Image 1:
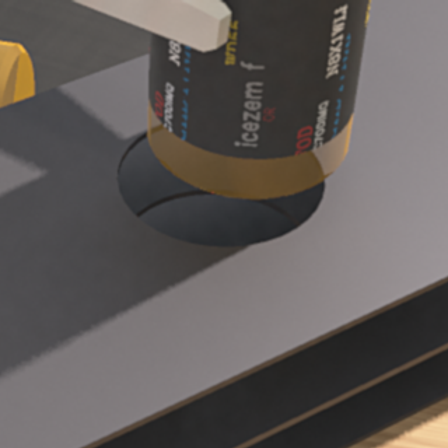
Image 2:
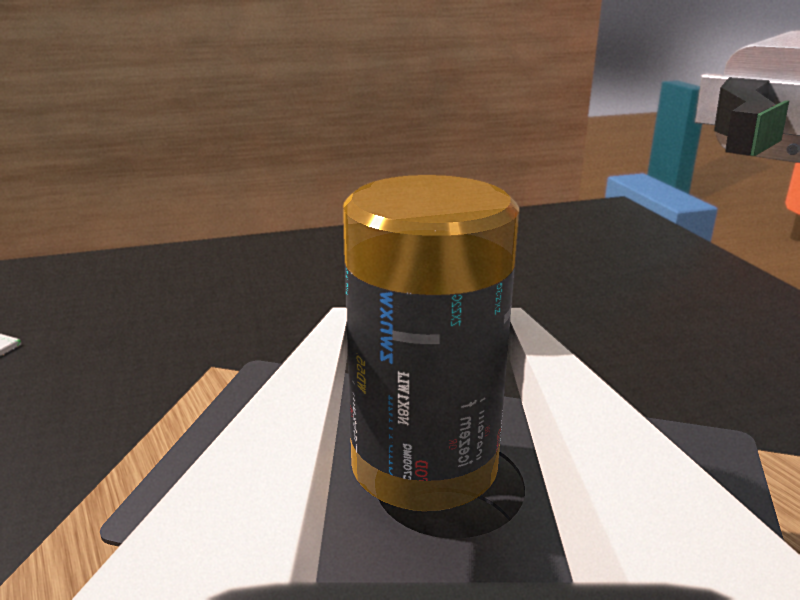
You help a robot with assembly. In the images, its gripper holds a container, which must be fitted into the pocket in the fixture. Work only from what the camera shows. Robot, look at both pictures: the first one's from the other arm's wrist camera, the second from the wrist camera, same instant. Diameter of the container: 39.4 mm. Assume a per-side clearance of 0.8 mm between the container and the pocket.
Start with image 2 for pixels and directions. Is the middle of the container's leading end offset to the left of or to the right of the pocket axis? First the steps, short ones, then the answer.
Bottom at [424, 465], pocket at [449, 482]
Gap along the axis ≈ 5.6 mm
Pushed straight in, it lands at [424, 481]
Its miss has a component of 25.4 px to the left
Scale that way ≈ 3.65 px/mm
Offset = 25.4 / 3.65 = 7.0 mm
Answer: left
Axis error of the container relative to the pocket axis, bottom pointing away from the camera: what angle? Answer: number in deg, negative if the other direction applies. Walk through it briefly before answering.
Bottom at [424, 465]
50 mm back along its center line: [428, 298]
If it were straight, that would be at [427, 300]
The difference has a component of 1.3 px further from the camera
At about 1.86 px/mm, that's 1.3 / 1.86 = 0.7 mm
Its top leans asin(0.7 / 50) = 1° that way, so its bottom points nearer to the camera
Answer: -1
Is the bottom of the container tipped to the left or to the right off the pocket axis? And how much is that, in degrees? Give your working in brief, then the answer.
Bottom at [424, 465]
50 mm back along its center line: [428, 298]
If it were straight, that would be at [427, 300]
The difference has a component of 1.4 px to the right
At about 4.18 px/mm, that's 1.4 / 4.18 = 0.3 mm
Its top leans asin(0.3 / 50) = 0° that way
Answer: 0°
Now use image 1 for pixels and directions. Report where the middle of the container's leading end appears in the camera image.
[247, 139]
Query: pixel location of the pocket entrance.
[221, 177]
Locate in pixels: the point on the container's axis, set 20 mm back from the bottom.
[254, 54]
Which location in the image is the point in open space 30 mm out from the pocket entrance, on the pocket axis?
[229, 48]
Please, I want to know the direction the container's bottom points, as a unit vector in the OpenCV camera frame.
[-0.01, 0.67, 0.74]
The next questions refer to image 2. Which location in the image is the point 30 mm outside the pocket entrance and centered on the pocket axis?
[452, 390]
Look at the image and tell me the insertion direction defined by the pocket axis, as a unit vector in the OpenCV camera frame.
[0.00, 0.90, 0.45]
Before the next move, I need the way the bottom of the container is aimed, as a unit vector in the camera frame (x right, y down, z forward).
[0.00, 0.90, 0.43]
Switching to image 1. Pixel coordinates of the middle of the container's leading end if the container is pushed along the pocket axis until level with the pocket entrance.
[245, 162]
